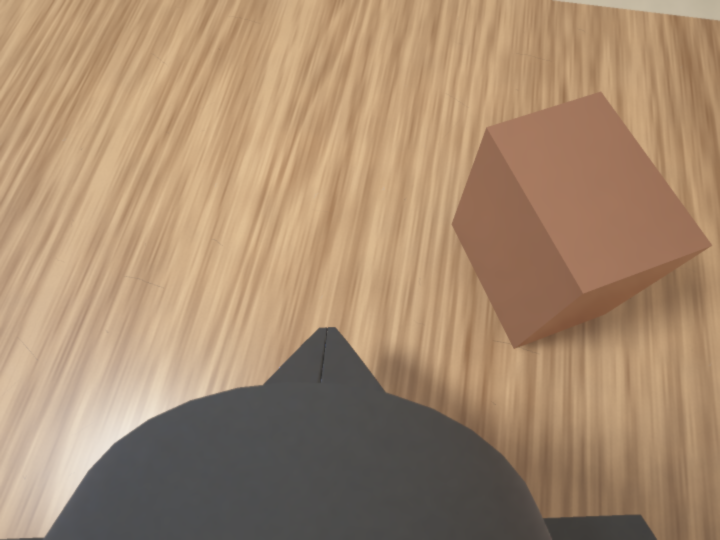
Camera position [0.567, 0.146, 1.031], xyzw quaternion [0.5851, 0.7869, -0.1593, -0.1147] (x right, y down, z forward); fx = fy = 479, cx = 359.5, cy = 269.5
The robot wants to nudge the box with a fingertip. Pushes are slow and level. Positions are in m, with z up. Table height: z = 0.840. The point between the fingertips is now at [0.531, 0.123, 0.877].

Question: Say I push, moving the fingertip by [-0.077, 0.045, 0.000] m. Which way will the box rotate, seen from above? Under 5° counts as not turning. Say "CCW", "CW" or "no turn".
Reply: CW

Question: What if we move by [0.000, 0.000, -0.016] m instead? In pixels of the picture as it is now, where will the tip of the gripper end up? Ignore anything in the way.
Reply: [331, 348]

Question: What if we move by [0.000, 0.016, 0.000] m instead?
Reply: [376, 350]

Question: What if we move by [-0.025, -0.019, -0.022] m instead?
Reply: [305, 276]

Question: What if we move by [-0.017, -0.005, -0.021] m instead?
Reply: [334, 305]
